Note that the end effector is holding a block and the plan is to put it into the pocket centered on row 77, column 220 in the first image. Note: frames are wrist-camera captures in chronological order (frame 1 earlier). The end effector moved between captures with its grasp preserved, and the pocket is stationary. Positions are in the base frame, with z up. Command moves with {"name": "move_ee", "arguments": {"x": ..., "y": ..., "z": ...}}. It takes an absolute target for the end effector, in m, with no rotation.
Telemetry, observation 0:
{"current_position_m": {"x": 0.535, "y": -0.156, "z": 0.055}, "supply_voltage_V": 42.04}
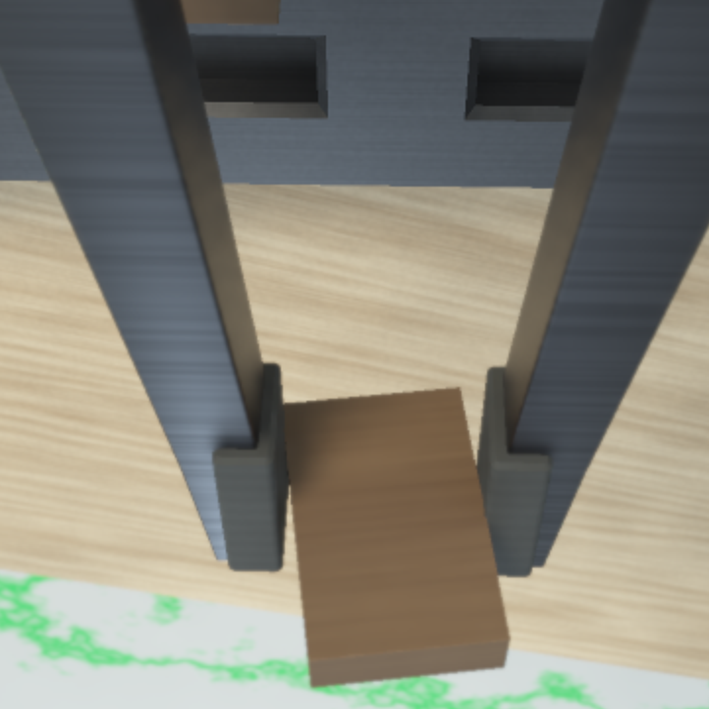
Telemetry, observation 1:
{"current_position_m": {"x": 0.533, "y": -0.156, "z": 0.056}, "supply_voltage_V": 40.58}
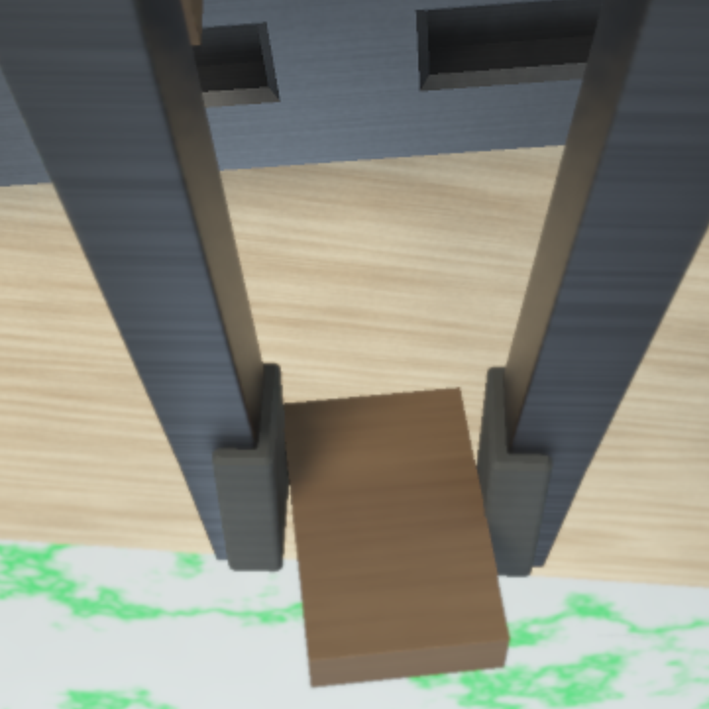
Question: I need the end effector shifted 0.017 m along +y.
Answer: {"name": "move_ee", "arguments": {"x": 0.533, "y": -0.139, "z": 0.056}}
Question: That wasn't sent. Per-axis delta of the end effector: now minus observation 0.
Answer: {"x": -0.002, "y": 0.000, "z": 0.001}
